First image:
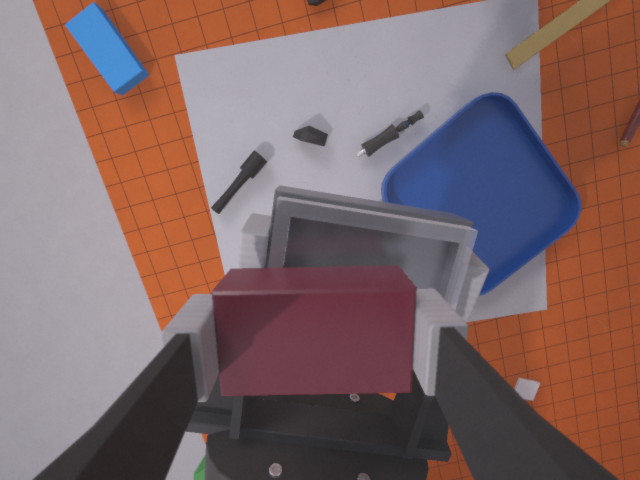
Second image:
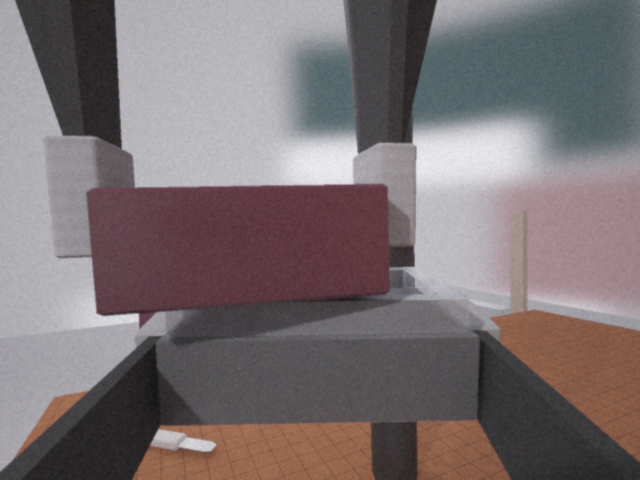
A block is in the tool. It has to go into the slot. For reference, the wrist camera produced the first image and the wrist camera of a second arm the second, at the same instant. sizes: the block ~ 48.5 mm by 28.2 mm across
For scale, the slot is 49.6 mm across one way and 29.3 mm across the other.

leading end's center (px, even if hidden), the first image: (315, 311)
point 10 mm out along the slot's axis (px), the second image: (316, 240)
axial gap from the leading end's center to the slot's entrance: 1.0 mm

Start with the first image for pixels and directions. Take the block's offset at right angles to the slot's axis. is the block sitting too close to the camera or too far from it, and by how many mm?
too far from the camera, 7.0 mm

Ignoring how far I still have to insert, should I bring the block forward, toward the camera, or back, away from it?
I should bring it forward.

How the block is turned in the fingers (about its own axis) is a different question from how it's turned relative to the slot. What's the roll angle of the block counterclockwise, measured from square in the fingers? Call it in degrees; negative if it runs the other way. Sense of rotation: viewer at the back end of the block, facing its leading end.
0.0
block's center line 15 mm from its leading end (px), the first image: (315, 335)
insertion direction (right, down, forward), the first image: [-0.02, -0.26, 0.97]

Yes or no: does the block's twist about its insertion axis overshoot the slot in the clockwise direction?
No

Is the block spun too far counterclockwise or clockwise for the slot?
Counterclockwise
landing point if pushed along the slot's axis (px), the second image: (254, 294)
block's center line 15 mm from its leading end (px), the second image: (250, 218)
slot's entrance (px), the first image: (366, 277)

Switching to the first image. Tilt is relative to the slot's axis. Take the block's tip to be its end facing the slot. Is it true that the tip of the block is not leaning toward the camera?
Yes

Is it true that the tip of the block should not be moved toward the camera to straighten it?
No
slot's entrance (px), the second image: (317, 281)
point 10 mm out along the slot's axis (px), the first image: (371, 290)
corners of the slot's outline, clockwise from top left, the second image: (195, 298), (230, 272), (403, 269), (439, 294)
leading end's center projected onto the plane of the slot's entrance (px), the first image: (315, 309)

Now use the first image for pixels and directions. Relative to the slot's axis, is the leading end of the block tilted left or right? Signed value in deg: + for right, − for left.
+0.5
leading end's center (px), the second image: (254, 290)

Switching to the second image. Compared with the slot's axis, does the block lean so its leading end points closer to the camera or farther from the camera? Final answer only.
closer

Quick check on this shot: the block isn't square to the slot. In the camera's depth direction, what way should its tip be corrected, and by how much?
Away from the camera, 1.9°

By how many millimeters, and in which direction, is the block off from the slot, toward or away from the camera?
11.4 mm toward the camera
